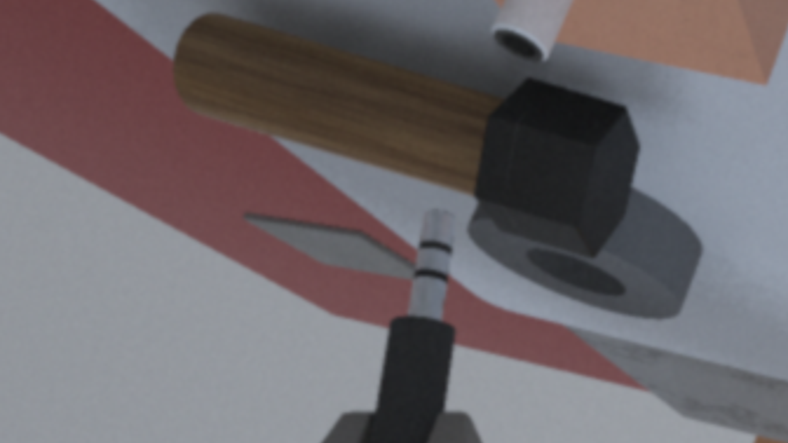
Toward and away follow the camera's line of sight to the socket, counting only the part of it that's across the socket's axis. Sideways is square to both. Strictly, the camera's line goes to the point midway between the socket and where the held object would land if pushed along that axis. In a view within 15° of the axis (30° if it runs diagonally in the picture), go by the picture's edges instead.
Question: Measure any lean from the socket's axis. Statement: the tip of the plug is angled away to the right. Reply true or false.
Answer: false

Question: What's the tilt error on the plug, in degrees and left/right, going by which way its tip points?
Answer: 13.0° left

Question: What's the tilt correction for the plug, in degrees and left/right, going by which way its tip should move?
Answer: 13.0° right

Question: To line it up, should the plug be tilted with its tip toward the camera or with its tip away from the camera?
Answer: Tilt it 10.2° with its tip toward the camera.
